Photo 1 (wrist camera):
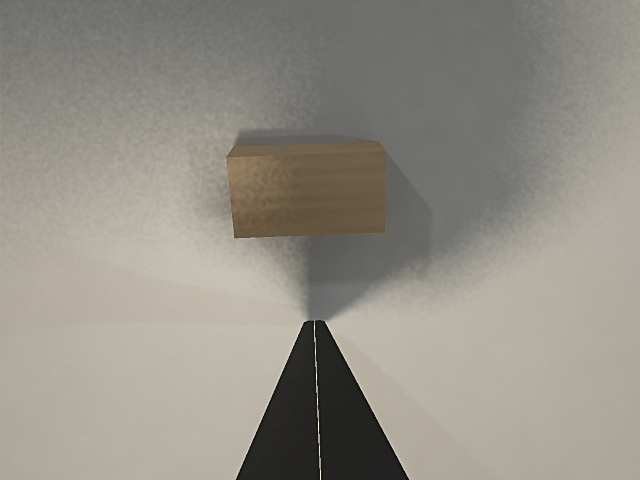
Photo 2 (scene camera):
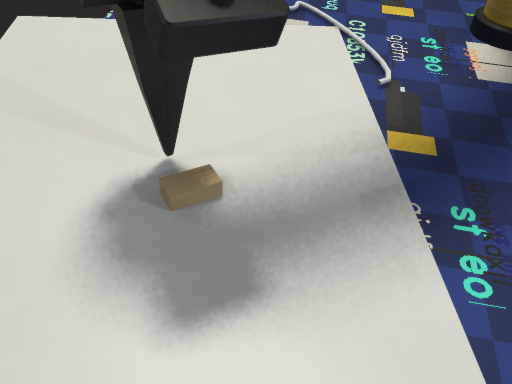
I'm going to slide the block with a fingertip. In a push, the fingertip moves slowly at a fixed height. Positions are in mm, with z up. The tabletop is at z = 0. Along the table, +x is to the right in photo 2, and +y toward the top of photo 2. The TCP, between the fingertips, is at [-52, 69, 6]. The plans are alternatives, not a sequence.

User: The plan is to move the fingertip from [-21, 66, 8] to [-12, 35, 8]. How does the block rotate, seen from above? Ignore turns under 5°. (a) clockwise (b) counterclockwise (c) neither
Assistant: a

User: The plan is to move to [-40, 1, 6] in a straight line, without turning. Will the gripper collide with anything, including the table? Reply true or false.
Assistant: true

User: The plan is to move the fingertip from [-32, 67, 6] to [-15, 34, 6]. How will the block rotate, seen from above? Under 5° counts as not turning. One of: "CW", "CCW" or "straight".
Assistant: CW

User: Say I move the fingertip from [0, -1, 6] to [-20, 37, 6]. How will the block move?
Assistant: It slides, and turns counterclockwise by about 30° (seen from above).

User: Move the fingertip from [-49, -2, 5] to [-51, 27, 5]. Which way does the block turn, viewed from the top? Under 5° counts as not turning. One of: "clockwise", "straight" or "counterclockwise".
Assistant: clockwise

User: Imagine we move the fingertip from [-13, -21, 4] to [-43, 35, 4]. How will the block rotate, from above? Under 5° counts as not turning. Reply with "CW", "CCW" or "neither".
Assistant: CW

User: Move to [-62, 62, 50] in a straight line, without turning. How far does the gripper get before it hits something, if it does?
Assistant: All the way

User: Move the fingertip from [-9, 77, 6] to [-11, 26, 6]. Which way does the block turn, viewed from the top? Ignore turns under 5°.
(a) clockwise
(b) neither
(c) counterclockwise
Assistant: a

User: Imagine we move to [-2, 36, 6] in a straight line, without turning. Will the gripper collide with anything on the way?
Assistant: Yes

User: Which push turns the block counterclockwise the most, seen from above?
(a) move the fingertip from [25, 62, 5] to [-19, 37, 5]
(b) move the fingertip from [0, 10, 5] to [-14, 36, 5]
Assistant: (b)
